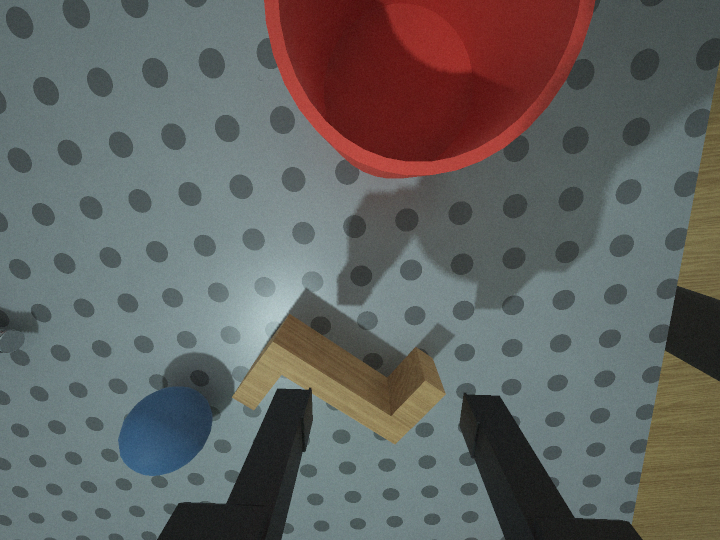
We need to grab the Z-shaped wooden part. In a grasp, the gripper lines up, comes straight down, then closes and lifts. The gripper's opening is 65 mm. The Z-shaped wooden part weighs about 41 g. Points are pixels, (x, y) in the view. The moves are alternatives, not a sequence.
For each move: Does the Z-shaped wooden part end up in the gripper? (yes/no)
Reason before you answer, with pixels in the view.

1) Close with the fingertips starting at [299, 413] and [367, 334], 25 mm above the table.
Way in: clear.
The fingers overlap it by 7 mm from their tips.
Width at the pads: 13 mm
Once gripped, the pads press on it head-on.
Weight: about 41 g
Center of mass: [340, 376], 7 mm horizontally from the middle of where it's gripped
The pads can hold that.
Answer: yes

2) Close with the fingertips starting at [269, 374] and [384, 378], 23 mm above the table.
Way in: a finger hits the Z-shaped wooden part at [264, 396].
Answer: no

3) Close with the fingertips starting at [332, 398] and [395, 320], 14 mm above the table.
Way in: clear.
The fingers overlap it by 19 mm from their tips.
Width at the pads: 14 mm
Once gripped, the pads press on it head-on.
Weight: about 41 g
Center of mass: [340, 376], 6 mm horizontally from the middle of where it's gripped
The pads can hold that.
Answer: yes

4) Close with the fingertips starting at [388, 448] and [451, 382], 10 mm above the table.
Way in: clear.
Between the pads: nothing. They close 6 mm to the side of it.
Answer: no

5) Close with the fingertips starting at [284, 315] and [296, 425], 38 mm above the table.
Way in: clear.
Between the pads: nothing. They close 5 mm short of it.
Answer: no
